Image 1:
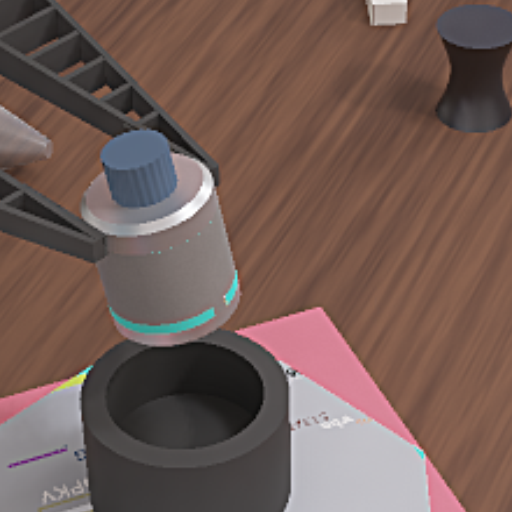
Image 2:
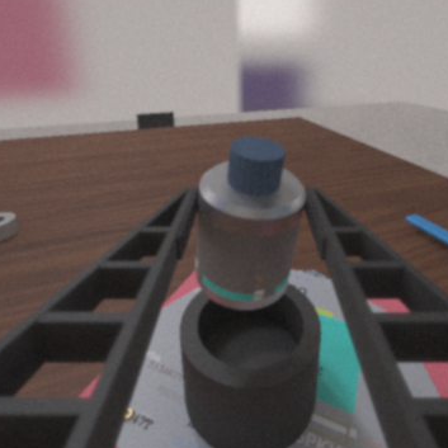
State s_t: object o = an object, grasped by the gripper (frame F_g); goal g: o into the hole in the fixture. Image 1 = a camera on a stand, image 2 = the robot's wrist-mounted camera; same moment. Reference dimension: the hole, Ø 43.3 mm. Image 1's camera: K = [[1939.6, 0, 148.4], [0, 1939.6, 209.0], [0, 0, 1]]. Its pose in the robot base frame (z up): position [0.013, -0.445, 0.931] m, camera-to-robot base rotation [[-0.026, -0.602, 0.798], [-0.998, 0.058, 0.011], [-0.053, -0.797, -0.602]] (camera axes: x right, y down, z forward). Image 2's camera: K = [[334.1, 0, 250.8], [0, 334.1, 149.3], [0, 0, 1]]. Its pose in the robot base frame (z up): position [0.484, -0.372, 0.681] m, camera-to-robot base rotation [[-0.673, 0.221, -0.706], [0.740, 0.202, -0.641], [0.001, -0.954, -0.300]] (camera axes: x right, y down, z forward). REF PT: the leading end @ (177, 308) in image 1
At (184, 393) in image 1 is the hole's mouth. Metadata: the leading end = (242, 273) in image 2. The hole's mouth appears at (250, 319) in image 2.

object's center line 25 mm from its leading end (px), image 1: (157, 234)
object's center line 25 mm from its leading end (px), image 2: (248, 219)
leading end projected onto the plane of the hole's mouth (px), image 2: (242, 328)
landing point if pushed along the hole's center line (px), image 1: (181, 380)
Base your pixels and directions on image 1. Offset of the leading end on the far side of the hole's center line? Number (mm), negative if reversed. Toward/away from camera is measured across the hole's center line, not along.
5.3
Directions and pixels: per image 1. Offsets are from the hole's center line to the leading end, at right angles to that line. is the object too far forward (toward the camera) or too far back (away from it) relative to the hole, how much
too far back, 5.3 mm
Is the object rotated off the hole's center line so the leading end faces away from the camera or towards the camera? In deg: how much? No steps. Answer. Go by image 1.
2° towards
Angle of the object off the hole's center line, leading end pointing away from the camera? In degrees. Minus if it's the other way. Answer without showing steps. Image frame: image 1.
-2
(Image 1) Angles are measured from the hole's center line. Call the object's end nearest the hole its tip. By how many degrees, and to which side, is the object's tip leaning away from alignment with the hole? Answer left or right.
10 degrees, right
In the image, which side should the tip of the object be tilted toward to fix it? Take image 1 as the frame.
Left
